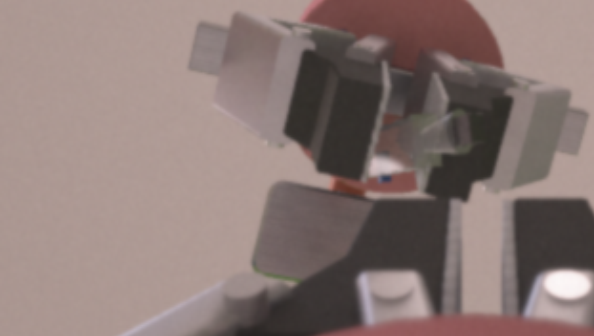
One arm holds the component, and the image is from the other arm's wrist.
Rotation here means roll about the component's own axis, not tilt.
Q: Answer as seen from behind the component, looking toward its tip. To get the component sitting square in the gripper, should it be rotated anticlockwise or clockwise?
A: Anticlockwise
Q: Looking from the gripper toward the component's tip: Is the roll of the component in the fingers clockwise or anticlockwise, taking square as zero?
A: Clockwise
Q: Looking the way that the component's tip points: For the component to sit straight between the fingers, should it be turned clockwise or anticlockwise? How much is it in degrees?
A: 18° anticlockwise
